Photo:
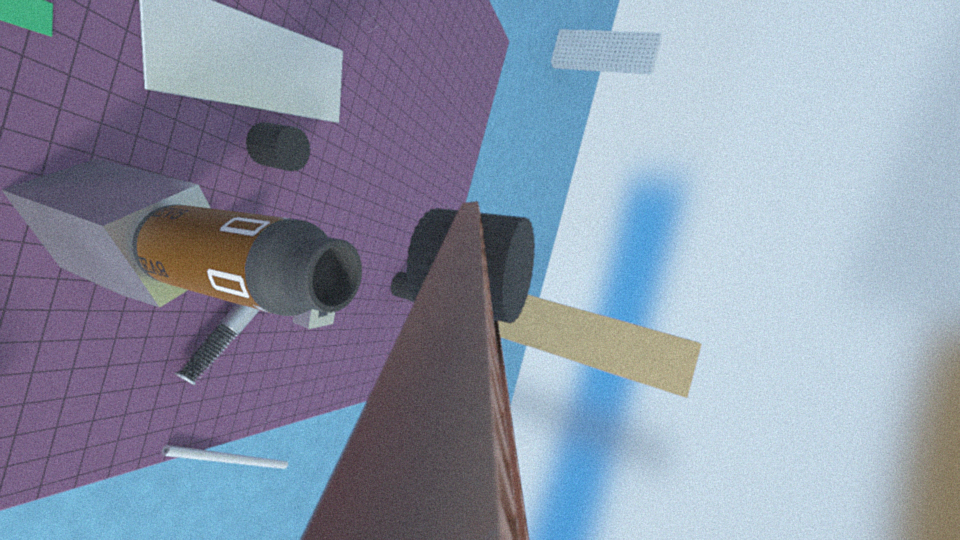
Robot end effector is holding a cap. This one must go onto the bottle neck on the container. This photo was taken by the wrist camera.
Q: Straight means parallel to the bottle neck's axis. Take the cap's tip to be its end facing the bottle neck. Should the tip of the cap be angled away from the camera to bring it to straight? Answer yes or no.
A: yes
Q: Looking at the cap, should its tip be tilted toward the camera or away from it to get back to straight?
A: away
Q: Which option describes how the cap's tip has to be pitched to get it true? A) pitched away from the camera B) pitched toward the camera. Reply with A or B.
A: A
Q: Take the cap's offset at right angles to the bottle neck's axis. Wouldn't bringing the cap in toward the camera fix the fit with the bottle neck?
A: Yes
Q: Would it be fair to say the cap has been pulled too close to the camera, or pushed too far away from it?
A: pushed
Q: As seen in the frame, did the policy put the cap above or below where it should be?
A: Above
